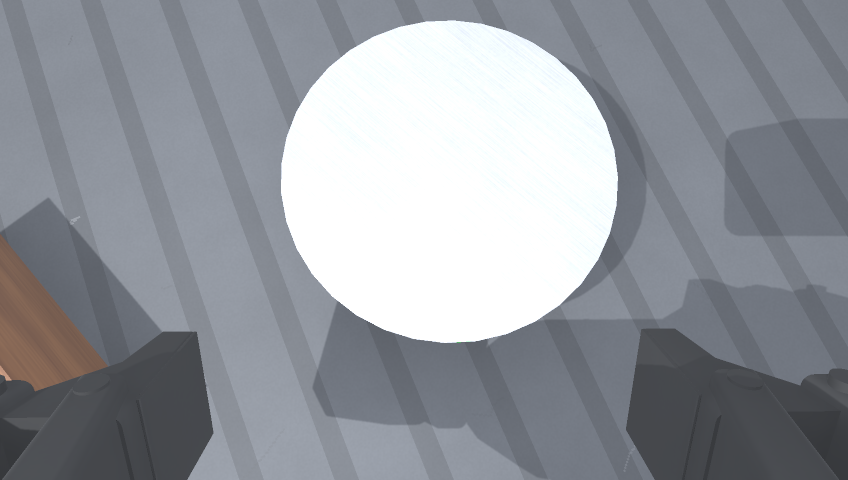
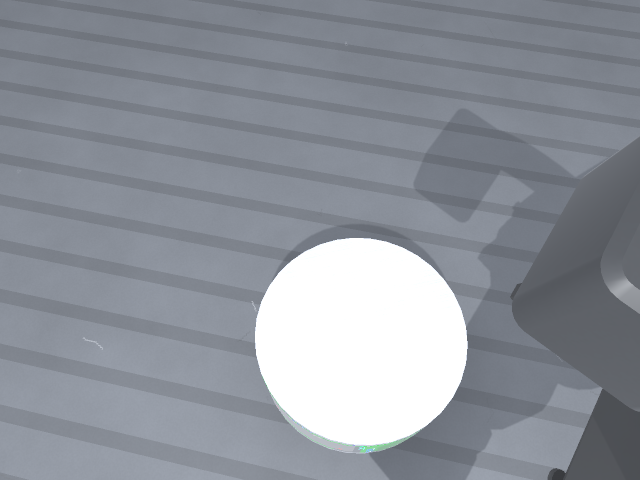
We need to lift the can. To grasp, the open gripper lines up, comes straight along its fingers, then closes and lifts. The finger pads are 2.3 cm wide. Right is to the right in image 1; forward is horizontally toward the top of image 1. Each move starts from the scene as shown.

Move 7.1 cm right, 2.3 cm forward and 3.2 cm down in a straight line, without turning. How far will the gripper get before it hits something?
About 4.6 cm

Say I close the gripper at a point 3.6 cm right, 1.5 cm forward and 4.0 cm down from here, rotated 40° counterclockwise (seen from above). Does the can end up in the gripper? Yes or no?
No
